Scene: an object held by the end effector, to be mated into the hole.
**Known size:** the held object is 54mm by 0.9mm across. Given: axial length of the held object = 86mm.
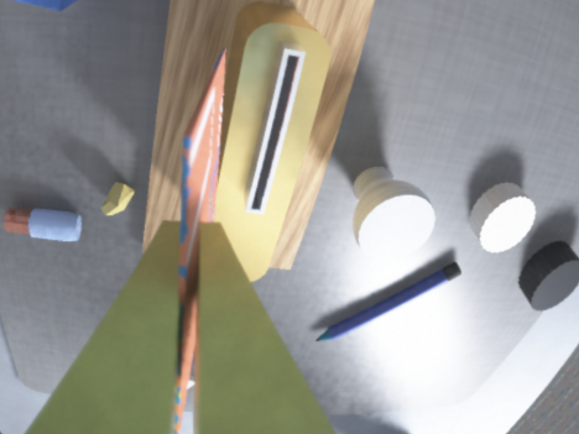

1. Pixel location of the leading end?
(219, 136)
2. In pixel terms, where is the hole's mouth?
(273, 138)
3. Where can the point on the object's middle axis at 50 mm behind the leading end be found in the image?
(204, 209)
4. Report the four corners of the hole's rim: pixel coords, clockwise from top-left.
(288, 54), (298, 56), (259, 209), (251, 208)
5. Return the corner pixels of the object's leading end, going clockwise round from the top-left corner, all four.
(222, 52), (225, 53), (215, 210), (212, 210)
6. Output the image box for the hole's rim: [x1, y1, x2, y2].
[251, 54, 298, 209]
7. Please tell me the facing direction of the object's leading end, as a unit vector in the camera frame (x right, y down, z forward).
[0.13, -0.39, 0.91]
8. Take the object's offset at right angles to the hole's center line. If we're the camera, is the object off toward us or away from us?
toward us
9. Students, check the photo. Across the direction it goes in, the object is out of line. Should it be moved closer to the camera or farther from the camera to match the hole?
Farther
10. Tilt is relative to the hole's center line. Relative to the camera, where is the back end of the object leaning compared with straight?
Toward the camera
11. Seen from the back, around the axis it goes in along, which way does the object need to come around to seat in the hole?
Clockwise
